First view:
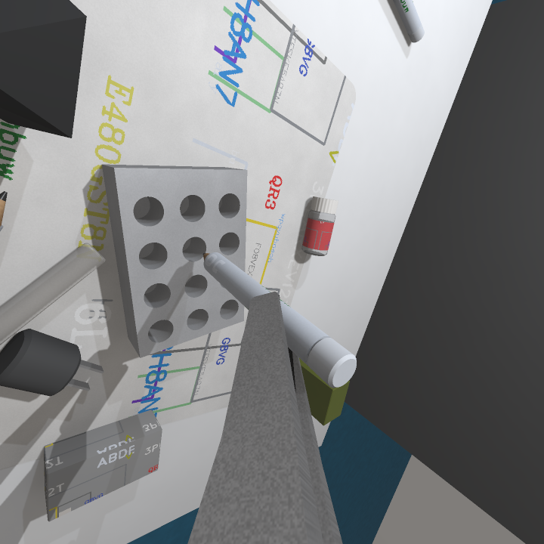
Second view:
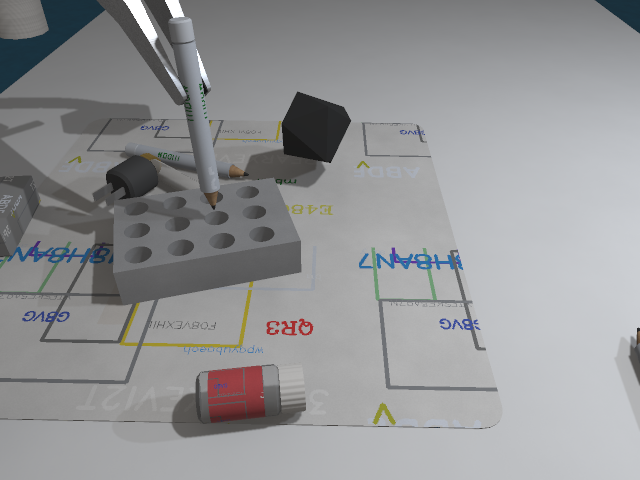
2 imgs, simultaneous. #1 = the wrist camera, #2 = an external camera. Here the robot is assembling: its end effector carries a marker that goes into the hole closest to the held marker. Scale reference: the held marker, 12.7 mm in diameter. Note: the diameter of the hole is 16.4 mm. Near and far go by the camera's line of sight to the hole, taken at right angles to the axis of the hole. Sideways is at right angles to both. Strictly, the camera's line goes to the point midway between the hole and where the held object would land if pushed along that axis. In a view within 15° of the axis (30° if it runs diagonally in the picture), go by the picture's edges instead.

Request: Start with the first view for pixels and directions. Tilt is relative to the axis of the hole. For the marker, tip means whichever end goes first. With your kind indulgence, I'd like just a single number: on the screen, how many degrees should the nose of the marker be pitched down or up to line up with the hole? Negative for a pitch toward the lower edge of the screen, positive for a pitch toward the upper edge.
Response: -4.7°
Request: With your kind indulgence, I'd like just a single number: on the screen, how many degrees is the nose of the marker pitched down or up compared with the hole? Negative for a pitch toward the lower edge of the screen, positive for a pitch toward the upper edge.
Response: +4.7°
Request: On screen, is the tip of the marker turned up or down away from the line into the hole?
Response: up
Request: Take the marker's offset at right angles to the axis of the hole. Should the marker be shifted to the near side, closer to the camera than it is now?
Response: Yes
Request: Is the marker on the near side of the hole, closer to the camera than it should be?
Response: No
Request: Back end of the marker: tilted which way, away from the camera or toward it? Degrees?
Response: Toward the camera, 3.4°
